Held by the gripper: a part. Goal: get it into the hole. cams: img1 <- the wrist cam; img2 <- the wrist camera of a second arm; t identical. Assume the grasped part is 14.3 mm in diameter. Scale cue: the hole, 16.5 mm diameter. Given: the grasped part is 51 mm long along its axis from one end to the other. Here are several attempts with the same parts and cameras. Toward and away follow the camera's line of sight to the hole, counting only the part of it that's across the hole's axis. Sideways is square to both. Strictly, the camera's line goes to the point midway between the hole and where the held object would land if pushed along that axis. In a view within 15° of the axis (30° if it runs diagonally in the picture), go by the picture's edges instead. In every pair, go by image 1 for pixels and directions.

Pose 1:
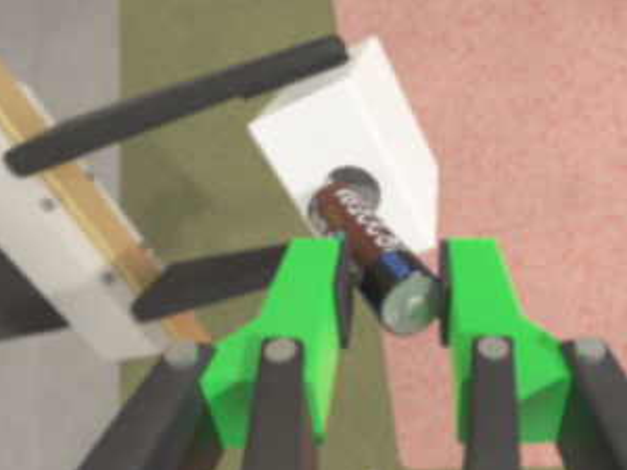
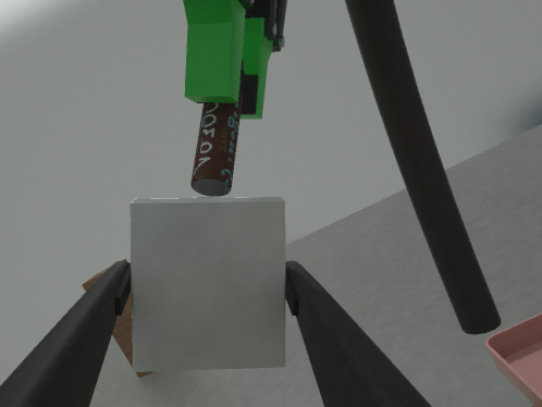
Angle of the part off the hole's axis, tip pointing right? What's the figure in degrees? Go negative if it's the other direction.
-25.0
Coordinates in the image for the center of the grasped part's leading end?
(333, 208)
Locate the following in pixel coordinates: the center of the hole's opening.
(351, 194)
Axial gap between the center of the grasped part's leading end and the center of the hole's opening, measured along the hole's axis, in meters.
0.0034 m

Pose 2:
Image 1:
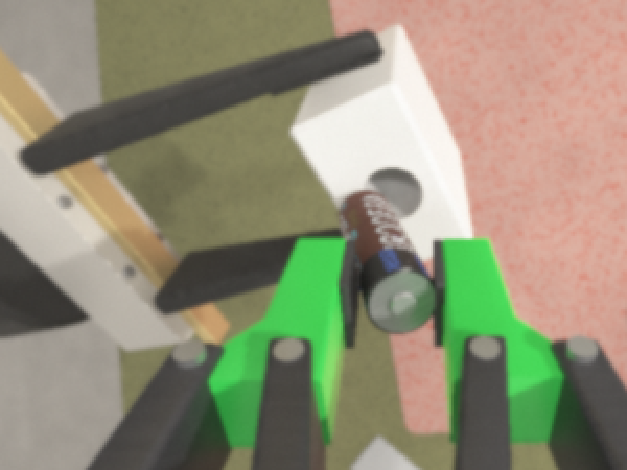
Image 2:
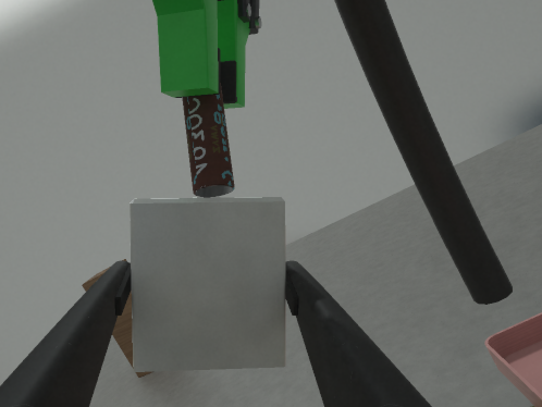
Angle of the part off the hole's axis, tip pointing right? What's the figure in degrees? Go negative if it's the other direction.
-11.3
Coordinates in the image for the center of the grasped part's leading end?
(364, 214)
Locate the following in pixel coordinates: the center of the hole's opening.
(392, 194)
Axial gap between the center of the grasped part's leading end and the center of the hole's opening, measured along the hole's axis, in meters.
0.0021 m

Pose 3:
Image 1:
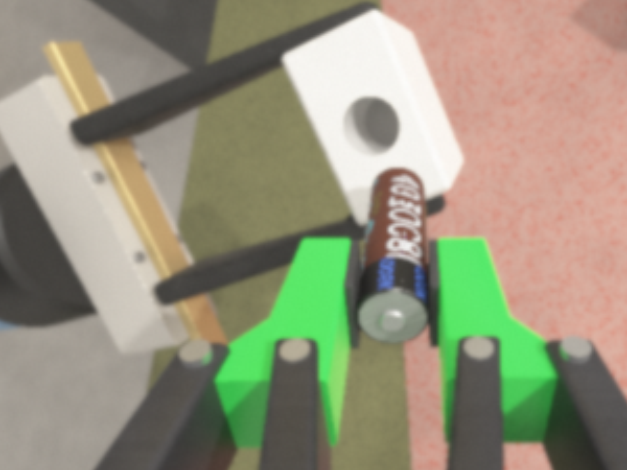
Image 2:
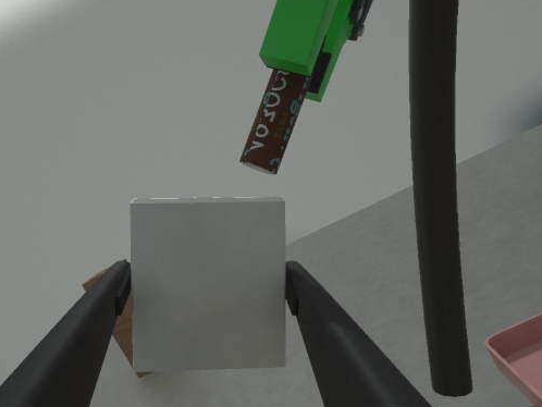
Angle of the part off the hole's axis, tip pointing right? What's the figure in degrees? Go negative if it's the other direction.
-8.2
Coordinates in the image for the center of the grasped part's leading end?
(398, 190)
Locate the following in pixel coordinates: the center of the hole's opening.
(371, 126)
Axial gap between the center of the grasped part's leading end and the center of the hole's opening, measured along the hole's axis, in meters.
0.0103 m

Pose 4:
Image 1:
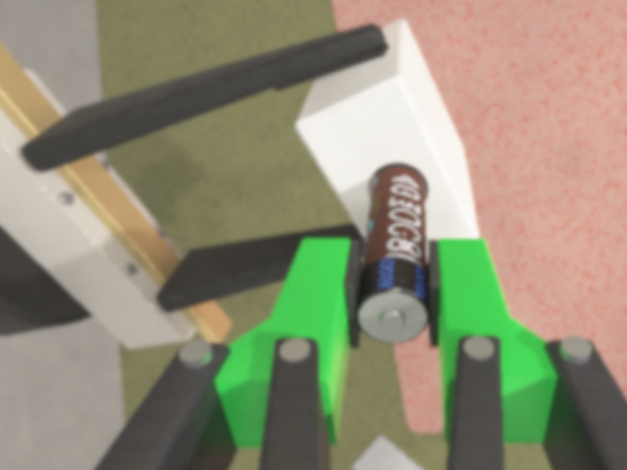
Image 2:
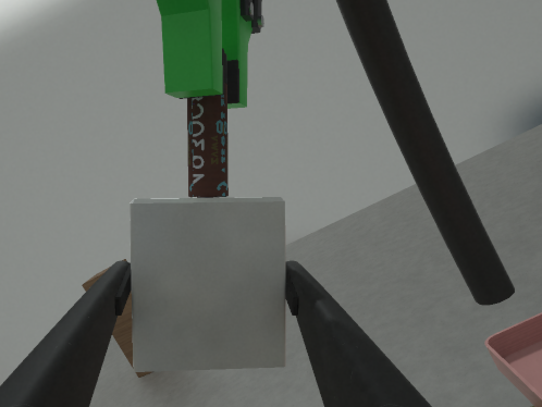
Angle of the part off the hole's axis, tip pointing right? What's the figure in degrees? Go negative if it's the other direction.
0.0
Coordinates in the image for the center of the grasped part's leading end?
(398, 190)
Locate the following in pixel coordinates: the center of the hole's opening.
(398, 189)
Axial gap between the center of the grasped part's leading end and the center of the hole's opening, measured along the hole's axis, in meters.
0.0002 m
